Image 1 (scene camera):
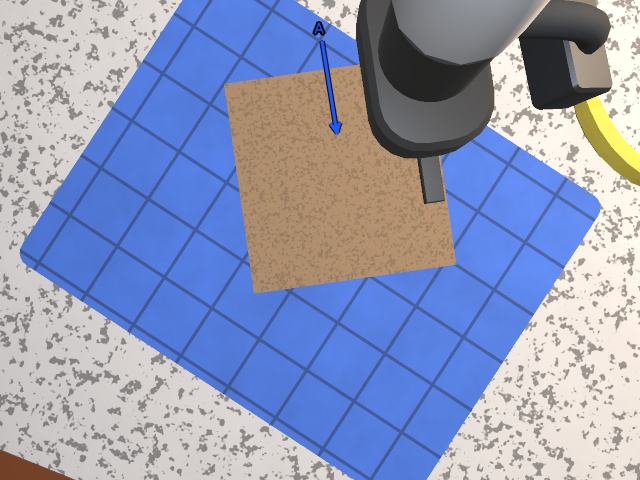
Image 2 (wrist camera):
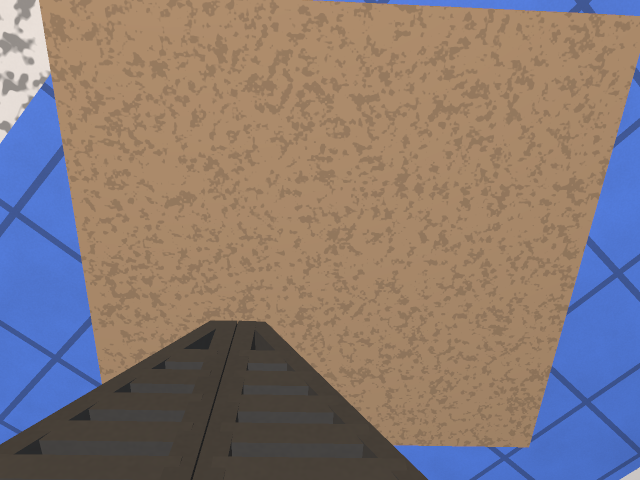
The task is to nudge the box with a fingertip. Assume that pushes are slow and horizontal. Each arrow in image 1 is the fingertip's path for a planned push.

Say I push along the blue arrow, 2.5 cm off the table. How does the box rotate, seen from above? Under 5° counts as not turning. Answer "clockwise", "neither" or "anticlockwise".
neither

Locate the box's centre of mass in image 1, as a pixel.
(339, 177)
